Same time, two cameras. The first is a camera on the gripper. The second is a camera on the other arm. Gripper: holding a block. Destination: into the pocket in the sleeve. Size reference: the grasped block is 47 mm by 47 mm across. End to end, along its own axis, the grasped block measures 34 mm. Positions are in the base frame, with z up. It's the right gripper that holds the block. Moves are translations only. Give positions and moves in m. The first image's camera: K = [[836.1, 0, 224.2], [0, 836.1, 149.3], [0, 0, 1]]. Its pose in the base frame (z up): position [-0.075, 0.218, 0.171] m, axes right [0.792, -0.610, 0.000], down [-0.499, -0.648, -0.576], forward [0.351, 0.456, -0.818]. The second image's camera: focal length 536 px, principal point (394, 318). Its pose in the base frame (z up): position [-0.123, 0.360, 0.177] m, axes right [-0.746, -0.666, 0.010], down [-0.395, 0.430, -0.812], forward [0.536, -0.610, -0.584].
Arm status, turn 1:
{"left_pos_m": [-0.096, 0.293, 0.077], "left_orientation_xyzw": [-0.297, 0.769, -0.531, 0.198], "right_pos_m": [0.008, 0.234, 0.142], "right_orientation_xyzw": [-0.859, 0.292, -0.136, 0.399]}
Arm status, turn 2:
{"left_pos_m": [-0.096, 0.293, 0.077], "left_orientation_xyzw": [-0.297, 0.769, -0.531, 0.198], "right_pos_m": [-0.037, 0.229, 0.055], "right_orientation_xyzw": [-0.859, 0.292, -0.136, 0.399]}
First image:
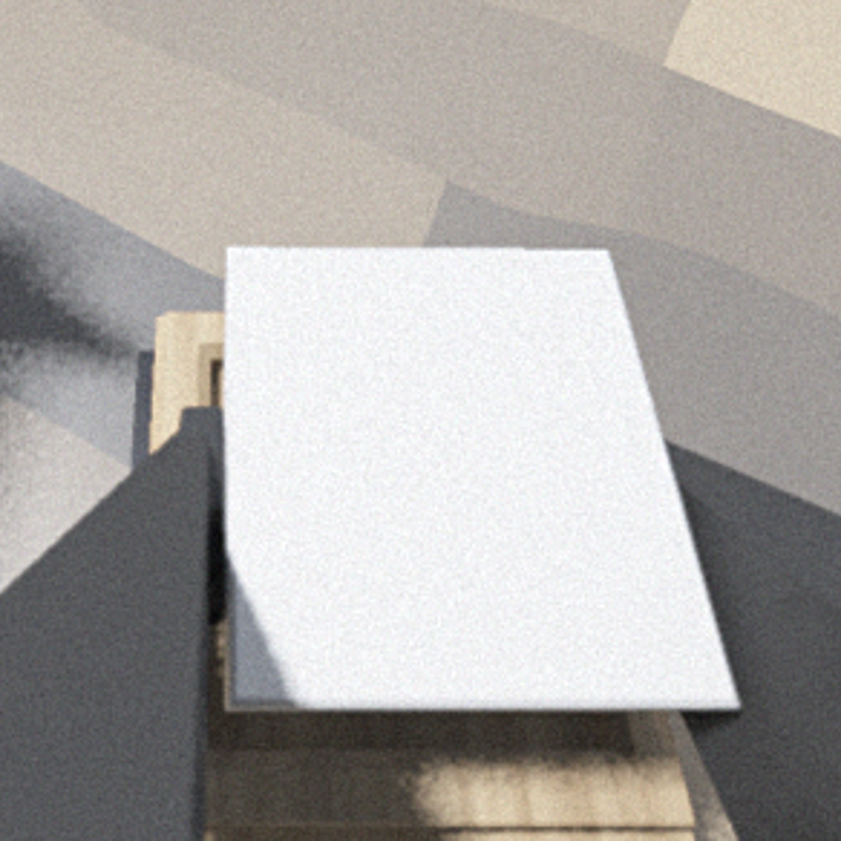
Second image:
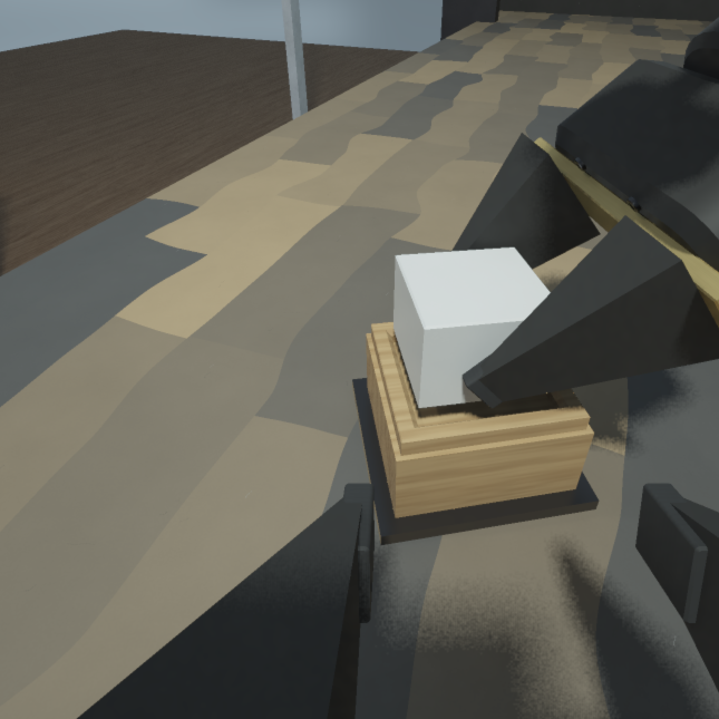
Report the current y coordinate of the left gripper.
0.293

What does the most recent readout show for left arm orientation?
[-0.297, 0.769, -0.531, 0.198]

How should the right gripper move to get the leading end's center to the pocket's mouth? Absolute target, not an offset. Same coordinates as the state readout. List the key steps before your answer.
Now at [-0.037, 0.229, 0.055]
Move by [-0.001, -0.001, -0.003]
x: -0.037 - 0.001 = -0.038
y: 0.229 - 0.001 = 0.228
z: 0.055 - 0.003 = 0.052
So: [-0.038, 0.228, 0.052]
